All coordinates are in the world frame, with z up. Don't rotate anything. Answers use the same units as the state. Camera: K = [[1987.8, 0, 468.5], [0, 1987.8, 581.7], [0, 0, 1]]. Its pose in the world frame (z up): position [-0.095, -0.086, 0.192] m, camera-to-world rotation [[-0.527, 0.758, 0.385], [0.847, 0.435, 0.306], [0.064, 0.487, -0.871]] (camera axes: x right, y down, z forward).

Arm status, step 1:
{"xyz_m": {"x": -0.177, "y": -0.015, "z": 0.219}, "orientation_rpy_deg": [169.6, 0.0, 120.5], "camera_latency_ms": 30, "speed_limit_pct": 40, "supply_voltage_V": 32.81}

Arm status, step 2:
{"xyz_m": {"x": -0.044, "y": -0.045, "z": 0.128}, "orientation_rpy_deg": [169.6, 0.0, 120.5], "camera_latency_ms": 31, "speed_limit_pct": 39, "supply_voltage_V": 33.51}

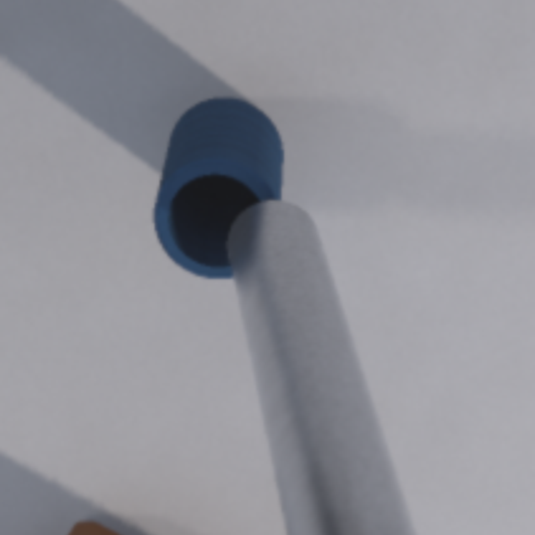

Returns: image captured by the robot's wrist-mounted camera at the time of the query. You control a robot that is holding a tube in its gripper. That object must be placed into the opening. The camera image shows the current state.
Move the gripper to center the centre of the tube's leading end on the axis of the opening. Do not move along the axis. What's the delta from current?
{"x": 0.001, "y": -0.005, "z": 0.000}

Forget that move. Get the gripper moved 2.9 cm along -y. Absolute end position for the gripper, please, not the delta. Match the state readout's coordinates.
{"x": -0.044, "y": -0.074, "z": 0.128}

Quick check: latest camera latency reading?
31 ms
